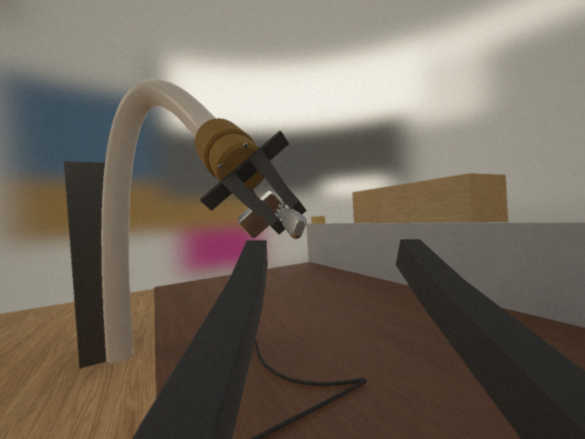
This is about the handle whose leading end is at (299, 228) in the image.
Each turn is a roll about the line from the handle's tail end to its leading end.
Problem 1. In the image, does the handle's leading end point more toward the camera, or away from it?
toward

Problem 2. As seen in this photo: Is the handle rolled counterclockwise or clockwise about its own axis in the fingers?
counterclockwise

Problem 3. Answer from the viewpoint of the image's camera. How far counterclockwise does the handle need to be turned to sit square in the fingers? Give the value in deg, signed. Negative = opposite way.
-29

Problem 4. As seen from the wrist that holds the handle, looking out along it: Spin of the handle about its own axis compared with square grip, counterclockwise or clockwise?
clockwise

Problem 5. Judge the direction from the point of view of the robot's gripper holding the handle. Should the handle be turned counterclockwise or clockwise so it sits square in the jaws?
counterclockwise
